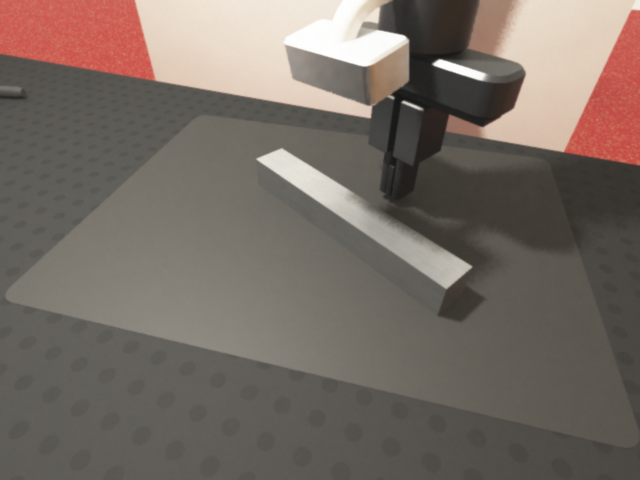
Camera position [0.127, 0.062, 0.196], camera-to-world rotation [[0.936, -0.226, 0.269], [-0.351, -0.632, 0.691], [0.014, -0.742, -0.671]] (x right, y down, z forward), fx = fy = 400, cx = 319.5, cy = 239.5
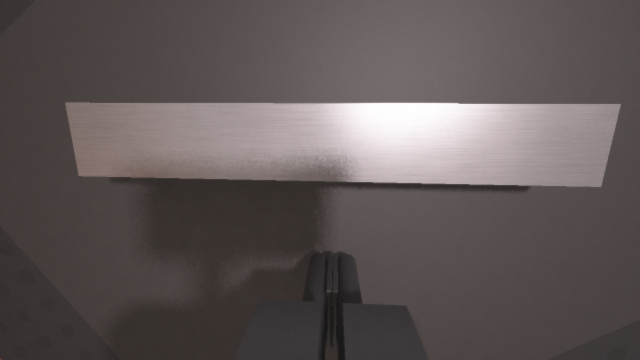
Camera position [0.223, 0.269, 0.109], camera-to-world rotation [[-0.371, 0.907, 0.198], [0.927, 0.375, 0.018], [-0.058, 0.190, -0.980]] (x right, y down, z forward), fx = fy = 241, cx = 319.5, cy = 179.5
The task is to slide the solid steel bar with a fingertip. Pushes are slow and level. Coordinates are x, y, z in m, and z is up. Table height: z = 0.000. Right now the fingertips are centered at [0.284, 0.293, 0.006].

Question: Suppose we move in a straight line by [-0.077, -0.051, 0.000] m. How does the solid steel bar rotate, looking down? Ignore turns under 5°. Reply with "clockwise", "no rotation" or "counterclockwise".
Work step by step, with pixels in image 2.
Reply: The push goes from [332, 275] to [287, 69].
In image 2, it goes mostly up.
The center of mass is at [325, 142].
The push's line passes left of the center of mass.
Pushing up, left of the center of mass, turns it clockwise.
Answer: clockwise
